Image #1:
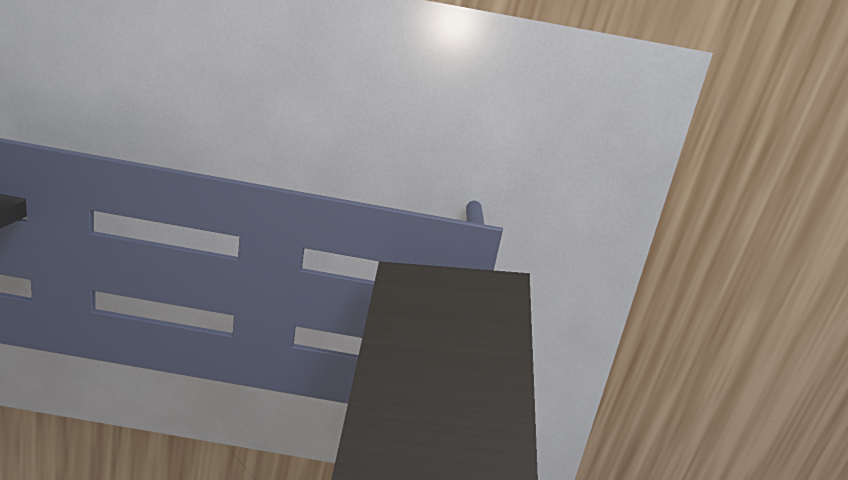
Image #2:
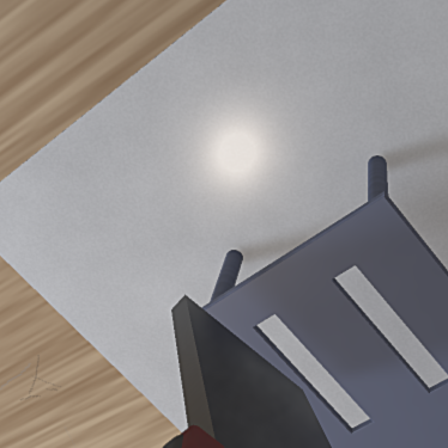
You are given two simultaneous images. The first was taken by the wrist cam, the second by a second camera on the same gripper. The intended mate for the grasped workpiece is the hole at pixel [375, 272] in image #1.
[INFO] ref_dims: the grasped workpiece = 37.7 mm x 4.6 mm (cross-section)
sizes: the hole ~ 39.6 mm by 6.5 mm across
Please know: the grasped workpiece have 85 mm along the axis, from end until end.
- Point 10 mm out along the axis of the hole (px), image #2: (311,404)
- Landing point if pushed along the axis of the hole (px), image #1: (453,263)
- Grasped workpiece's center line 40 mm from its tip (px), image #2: (270,439)
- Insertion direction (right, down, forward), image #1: [0.05, -0.34, 0.94]
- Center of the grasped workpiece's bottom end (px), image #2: (238,350)
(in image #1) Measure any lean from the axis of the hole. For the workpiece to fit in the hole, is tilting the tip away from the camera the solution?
Yes
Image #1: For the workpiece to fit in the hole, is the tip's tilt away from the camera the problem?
No
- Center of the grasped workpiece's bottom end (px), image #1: (453,273)
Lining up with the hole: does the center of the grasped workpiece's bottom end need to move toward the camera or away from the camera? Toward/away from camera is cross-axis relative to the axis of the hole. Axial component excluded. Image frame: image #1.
Away
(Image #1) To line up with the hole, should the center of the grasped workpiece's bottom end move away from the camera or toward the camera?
Away
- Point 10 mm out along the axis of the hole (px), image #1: (370,288)
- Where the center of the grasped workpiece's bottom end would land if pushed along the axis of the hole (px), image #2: (243,333)
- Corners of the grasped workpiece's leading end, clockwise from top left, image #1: (379,260), (529,272), (527,285), (379,273)
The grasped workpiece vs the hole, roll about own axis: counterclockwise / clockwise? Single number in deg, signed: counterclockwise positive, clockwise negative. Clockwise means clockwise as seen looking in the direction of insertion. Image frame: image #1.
7
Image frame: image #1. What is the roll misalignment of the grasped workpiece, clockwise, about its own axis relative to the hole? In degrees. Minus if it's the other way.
-7
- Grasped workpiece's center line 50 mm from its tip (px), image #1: (436,460)
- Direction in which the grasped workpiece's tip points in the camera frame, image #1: [0.10, -0.68, 0.73]
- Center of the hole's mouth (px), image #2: (314,376)
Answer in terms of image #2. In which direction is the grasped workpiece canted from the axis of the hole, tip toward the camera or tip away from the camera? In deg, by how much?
Away, 18°
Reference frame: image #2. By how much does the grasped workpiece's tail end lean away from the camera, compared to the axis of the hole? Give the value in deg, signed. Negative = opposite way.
-18
